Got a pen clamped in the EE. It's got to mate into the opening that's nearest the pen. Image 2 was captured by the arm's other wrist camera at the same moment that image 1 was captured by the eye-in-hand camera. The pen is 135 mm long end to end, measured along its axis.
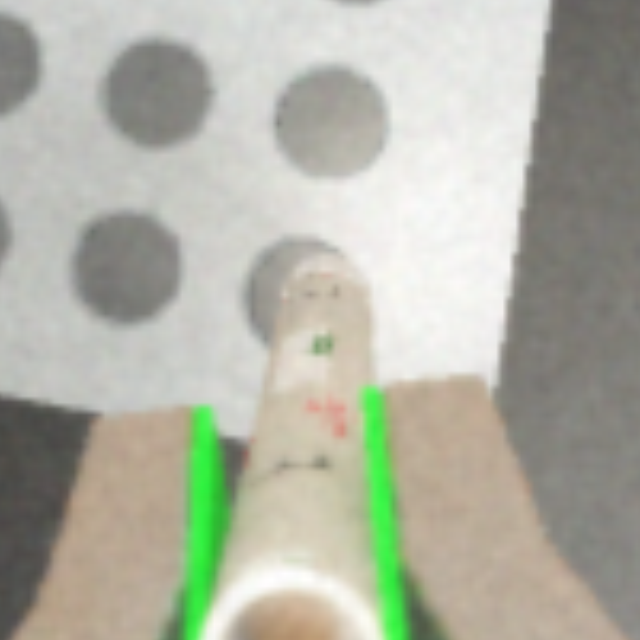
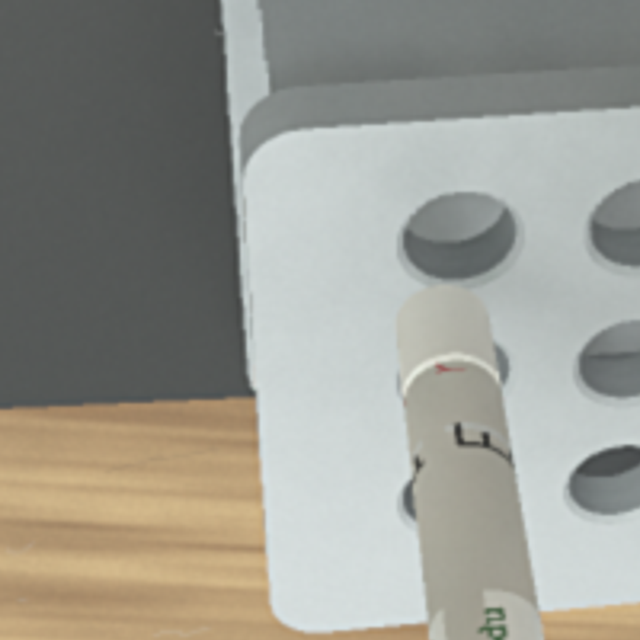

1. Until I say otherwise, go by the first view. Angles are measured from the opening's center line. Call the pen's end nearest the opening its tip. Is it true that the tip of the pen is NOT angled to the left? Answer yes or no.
no
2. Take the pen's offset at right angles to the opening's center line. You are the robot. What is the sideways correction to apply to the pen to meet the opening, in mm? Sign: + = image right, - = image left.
-3 mm
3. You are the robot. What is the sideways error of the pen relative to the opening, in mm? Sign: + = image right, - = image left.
+3 mm
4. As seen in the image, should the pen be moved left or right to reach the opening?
Left
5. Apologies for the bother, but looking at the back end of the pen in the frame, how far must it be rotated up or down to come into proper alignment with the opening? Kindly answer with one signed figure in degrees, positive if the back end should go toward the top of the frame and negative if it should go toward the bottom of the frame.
+7.7°
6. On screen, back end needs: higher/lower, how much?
Higher, 7.7°
